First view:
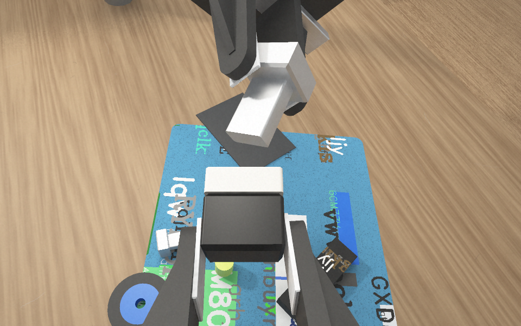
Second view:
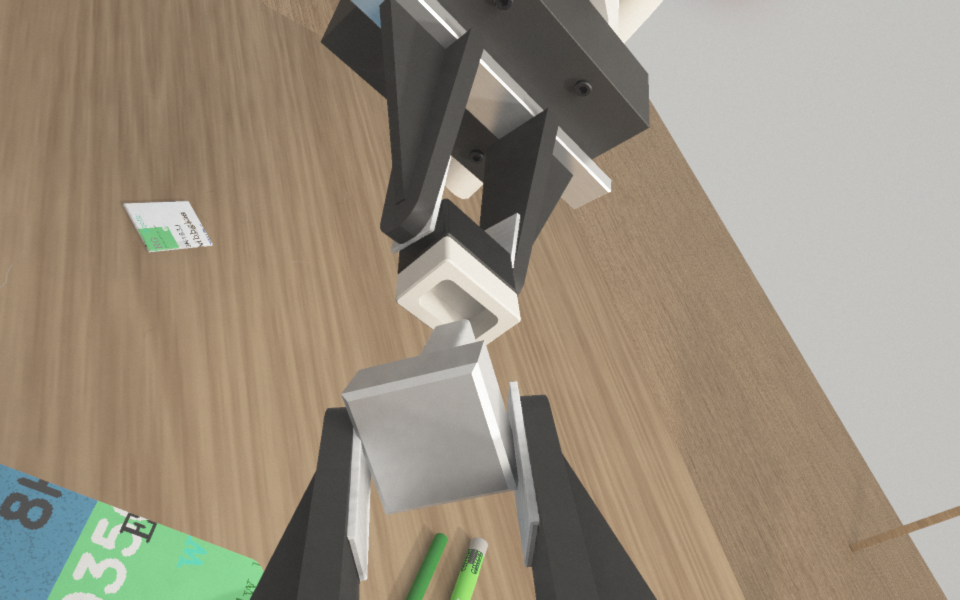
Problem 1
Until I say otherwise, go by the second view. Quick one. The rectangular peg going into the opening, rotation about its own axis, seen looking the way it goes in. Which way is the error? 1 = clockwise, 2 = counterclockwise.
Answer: 1
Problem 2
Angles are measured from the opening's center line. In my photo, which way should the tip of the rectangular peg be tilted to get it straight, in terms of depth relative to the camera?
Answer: Toward the camera
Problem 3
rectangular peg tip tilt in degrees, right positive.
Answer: 9
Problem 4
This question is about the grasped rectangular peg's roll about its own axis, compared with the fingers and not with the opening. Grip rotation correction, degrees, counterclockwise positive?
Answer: -15°
